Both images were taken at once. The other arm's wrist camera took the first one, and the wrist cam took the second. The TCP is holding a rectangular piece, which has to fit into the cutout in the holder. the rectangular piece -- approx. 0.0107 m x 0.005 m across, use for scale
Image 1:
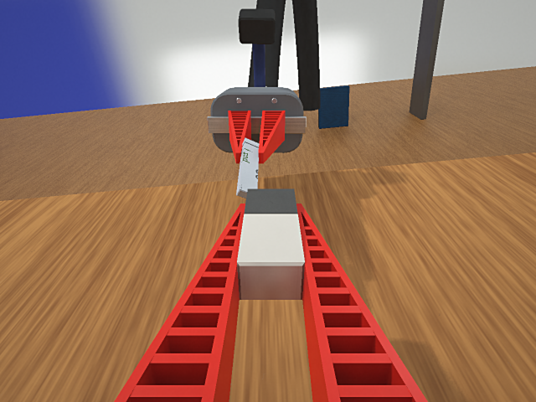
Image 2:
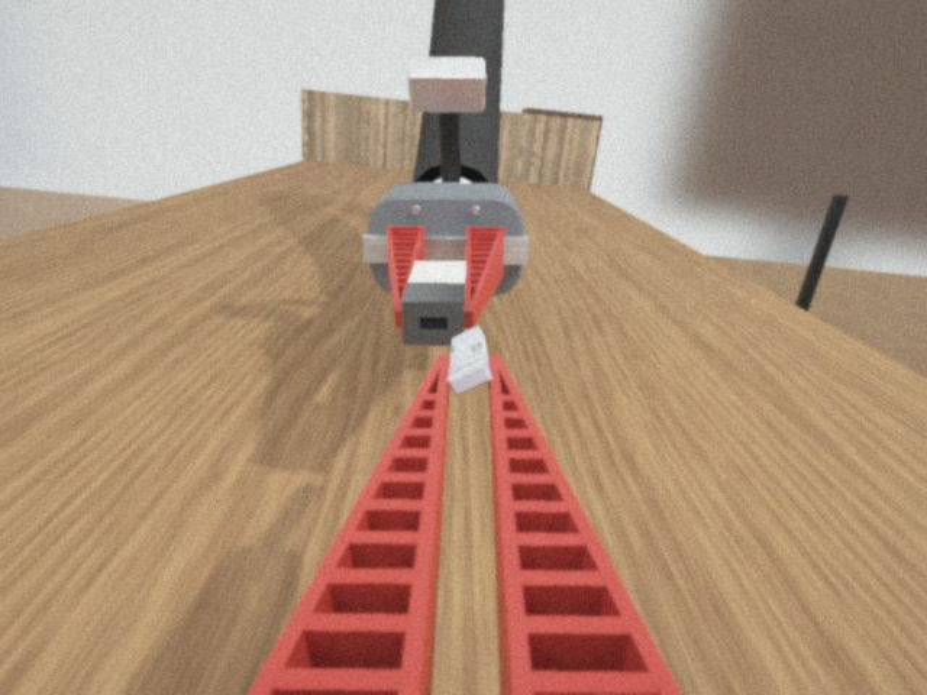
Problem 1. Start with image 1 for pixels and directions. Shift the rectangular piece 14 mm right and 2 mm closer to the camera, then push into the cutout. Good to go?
No. Swing the rectangular piece's tail end 12° farther from the camera, pivoting on its leading end. Turn it 26° clockwise, as seen from its tail end. Then make that move, and push it straight in.

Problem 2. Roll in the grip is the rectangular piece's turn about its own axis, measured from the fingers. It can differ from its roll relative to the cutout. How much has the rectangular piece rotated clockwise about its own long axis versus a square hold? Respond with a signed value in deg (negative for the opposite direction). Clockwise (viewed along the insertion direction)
-26
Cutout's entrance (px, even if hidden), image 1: x=270, y=204
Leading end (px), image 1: x=246, y=195
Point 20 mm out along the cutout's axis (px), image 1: x=270, y=187
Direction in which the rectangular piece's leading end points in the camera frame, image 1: [0.01, 0.64, -0.76]
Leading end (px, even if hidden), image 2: x=468, y=337
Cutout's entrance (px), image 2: x=433, y=324
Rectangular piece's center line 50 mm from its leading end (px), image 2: x=469, y=373
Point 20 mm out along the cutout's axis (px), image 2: x=429, y=345
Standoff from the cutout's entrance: 11 mm
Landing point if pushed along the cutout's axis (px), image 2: x=468, y=326
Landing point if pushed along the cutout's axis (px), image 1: x=245, y=205
